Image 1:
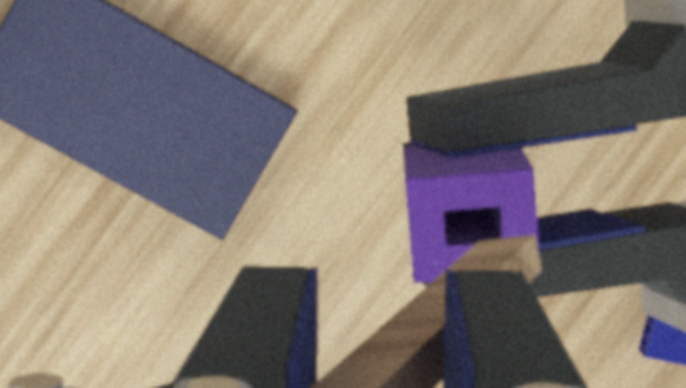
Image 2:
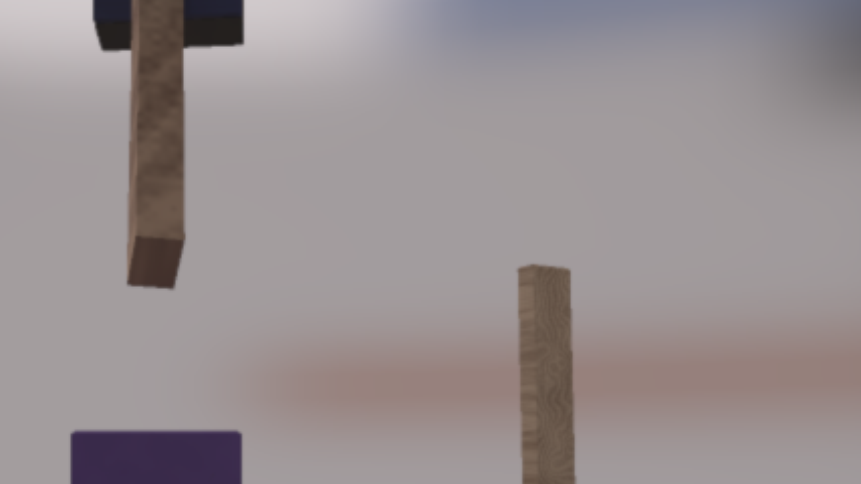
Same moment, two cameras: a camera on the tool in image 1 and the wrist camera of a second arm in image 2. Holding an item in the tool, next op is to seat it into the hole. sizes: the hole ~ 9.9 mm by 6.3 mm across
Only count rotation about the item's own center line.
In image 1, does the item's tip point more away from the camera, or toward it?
away
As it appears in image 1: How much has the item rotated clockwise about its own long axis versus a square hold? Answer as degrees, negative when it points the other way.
-13
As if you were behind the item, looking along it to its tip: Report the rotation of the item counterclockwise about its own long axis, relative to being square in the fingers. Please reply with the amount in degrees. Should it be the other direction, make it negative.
13
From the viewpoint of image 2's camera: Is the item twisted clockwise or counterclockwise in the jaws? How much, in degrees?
clockwise, 13°
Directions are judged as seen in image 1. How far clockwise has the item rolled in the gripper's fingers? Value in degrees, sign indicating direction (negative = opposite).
-13
